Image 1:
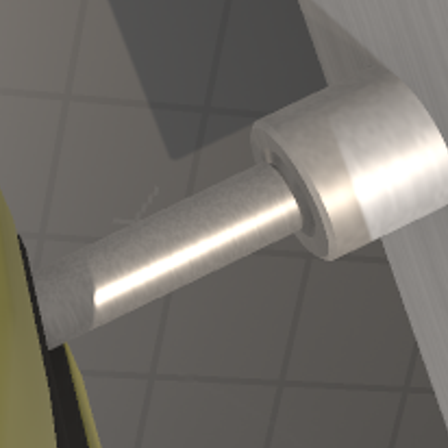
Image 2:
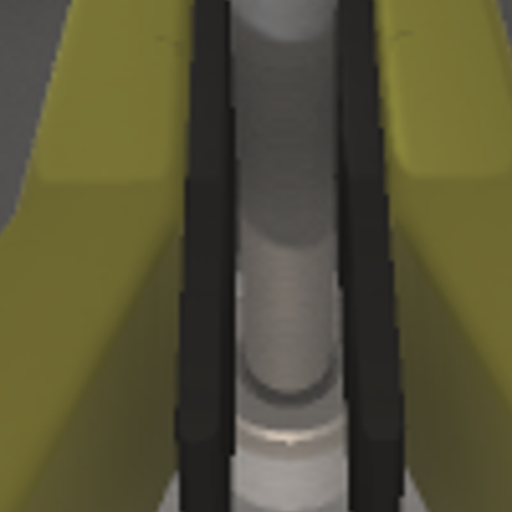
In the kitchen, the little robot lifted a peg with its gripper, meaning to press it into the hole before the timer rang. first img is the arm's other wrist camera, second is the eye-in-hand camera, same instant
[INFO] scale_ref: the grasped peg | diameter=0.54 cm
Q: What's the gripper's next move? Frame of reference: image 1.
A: It's lined up and straight, so slide it straight in.
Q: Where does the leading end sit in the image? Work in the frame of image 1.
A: [286, 193]
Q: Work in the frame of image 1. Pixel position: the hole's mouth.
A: [288, 192]
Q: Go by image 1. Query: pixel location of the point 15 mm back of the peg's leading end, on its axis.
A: [100, 282]
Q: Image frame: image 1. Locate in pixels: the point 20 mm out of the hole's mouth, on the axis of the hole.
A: [40, 311]
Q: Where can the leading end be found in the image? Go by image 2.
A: [288, 355]
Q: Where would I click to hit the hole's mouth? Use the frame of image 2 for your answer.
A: [288, 356]
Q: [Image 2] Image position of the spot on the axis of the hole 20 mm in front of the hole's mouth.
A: [285, 173]
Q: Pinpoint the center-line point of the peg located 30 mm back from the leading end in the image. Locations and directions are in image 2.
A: [283, 59]
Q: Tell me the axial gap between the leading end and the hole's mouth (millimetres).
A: 0.2 mm
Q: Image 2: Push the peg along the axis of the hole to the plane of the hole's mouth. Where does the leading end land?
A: [288, 356]
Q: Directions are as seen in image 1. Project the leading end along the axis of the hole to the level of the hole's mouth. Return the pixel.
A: [288, 192]
